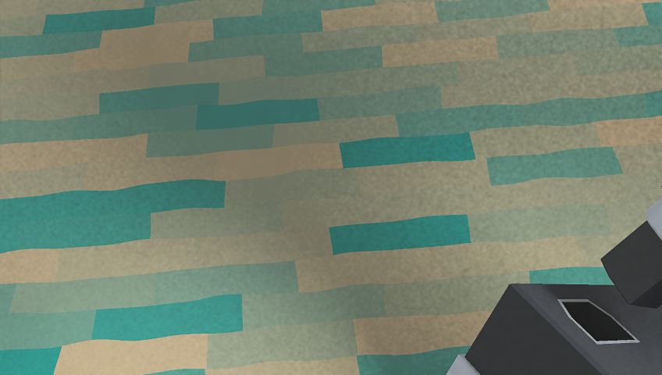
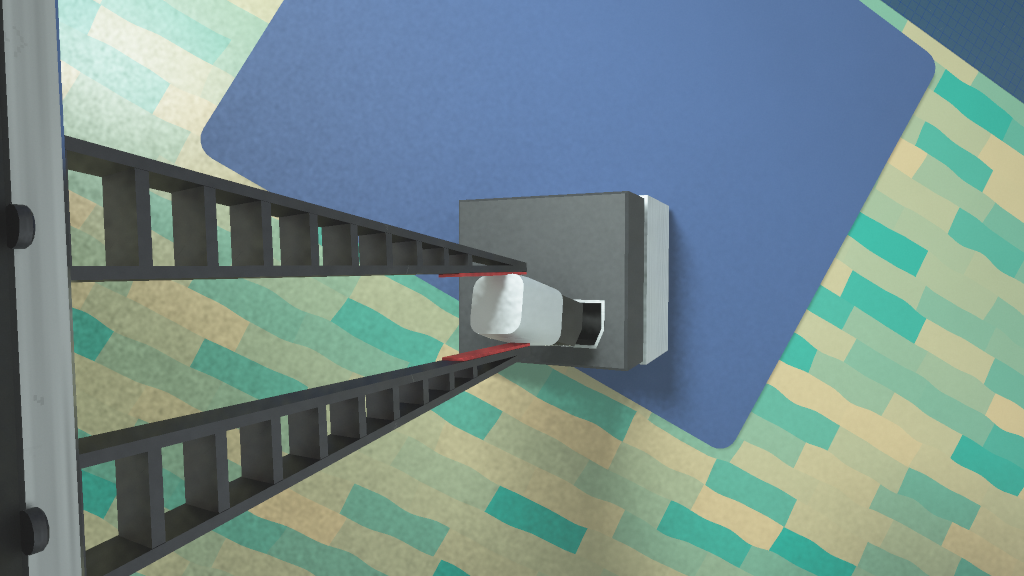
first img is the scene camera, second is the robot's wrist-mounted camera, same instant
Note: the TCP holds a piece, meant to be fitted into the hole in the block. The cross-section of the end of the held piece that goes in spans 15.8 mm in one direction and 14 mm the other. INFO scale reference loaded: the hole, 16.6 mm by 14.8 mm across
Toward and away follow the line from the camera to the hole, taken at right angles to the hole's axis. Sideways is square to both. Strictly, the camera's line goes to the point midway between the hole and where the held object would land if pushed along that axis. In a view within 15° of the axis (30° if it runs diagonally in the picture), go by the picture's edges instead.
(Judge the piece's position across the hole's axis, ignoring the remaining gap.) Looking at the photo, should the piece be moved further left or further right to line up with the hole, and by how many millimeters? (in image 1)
Further left, 1.2 mm

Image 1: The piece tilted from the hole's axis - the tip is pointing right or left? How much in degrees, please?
left, 16 deg

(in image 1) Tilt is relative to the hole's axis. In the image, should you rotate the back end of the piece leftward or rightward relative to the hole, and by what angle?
Leftward, 16°

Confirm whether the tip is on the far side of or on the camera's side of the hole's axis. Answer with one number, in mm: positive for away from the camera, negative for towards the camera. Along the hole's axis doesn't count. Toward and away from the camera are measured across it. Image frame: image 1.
1.7
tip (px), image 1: (626, 284)
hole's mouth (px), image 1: (595, 320)
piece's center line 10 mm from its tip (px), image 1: (657, 258)
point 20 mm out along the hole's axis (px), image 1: (638, 255)
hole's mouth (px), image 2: (578, 323)
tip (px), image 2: (561, 325)
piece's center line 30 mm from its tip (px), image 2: (511, 309)
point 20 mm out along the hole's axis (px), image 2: (557, 328)
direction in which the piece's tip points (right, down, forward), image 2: [0.55, 0.22, 0.81]
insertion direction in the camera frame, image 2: [0.43, -0.02, 0.90]
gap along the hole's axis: 11.7 mm
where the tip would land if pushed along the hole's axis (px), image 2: (573, 322)
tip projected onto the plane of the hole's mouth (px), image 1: (601, 321)

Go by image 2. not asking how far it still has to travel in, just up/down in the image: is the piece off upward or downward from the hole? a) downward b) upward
b
